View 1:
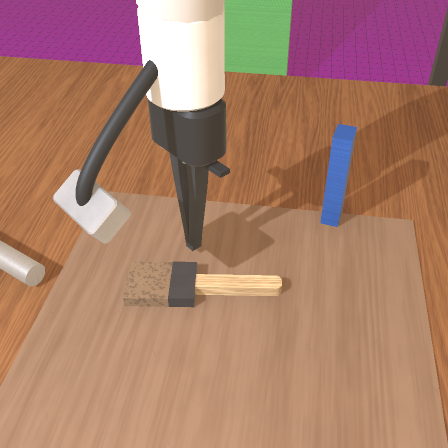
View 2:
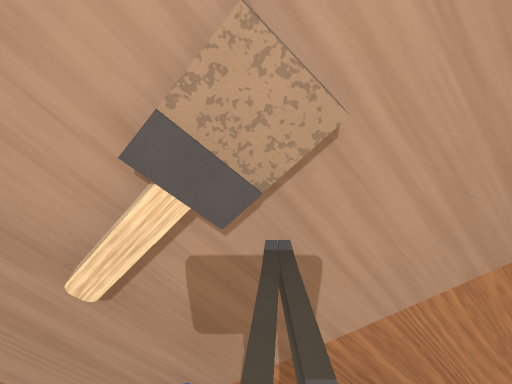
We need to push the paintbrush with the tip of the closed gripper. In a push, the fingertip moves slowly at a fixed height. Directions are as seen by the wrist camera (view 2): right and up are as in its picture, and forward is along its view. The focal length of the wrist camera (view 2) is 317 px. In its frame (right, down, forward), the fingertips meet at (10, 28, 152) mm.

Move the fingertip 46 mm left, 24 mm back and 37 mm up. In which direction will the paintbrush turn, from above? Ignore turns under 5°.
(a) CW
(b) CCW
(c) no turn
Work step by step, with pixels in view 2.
The push goes from (277, 249) to (169, 168).
In view 2, it goes mostly left.
The center of mass is at (187, 177).
The push's line passes through the center of mass.
Pushing left, through the center of mass, slides it with almost no turn.
Answer: c

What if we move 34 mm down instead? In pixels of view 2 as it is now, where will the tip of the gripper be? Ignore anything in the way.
(278, 320)

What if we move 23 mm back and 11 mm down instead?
(281, 287)

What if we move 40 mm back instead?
(284, 270)
